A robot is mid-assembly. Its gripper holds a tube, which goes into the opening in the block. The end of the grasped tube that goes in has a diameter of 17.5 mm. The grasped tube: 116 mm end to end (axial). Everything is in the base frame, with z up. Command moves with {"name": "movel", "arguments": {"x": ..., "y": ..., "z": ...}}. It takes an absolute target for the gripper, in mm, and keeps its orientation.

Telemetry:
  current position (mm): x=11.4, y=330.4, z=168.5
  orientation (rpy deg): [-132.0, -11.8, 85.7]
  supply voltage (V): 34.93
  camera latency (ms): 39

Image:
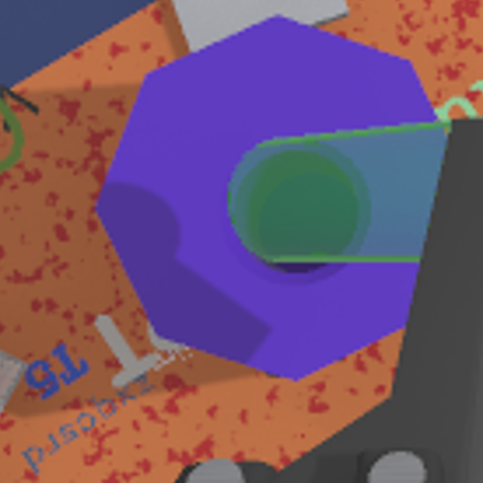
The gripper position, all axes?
x=11.4, y=330.4, z=168.5
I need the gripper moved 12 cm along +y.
{"name": "movel", "arguments": {"x": 11.4, "y": 450.4, "z": 168.5}}
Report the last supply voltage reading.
34.93 V
